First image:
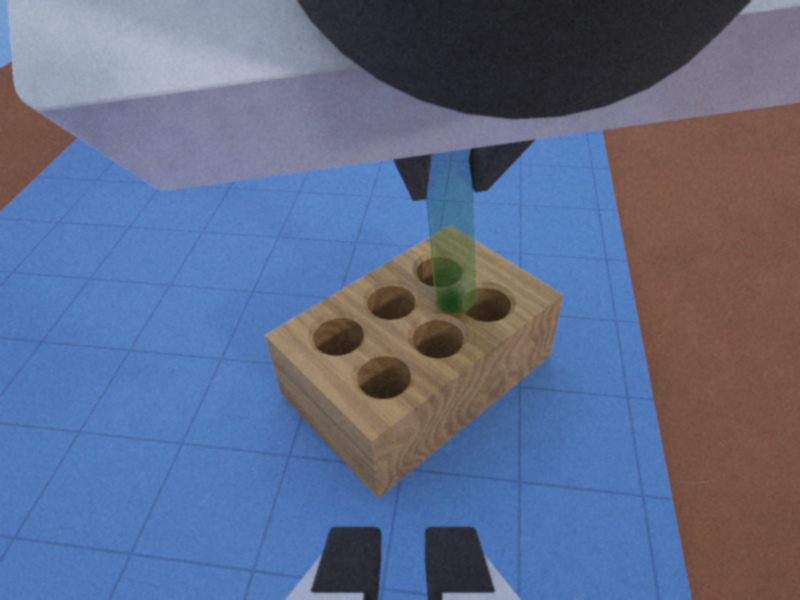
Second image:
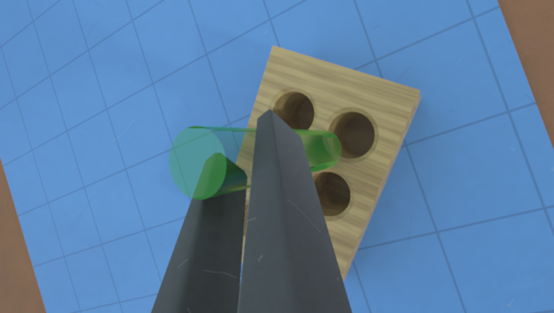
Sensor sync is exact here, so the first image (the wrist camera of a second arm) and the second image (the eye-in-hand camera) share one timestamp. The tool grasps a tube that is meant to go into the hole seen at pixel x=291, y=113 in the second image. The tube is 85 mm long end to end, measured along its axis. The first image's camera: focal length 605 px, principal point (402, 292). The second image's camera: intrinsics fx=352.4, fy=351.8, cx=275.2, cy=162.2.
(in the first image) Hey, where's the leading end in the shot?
(456, 300)
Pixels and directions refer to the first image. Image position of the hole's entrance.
(439, 268)
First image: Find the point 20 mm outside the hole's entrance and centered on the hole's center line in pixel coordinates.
(440, 233)
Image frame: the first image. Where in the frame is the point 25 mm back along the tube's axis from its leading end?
(453, 254)
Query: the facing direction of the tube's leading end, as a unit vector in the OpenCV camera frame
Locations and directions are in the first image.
[0.10, 0.76, 0.65]
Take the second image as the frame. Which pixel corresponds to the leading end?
(323, 149)
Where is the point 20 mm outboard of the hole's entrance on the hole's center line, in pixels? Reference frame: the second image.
(274, 111)
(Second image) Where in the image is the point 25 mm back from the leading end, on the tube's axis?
(300, 152)
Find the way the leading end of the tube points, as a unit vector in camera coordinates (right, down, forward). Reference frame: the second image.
[0.47, -0.07, 0.88]
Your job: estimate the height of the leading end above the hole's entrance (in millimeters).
0.8
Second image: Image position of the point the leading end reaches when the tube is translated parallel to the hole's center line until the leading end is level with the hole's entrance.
(324, 149)
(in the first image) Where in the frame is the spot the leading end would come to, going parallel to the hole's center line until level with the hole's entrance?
(455, 302)
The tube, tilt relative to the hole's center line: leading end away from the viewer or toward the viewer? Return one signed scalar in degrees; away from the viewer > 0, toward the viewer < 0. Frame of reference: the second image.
-5
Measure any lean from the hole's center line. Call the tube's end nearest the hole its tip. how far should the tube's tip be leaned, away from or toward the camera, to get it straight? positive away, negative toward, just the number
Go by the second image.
+5°
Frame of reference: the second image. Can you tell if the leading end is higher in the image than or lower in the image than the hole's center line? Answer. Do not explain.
Lower
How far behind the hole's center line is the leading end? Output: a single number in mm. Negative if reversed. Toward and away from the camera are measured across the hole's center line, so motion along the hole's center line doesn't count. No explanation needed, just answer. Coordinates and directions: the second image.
-15.5
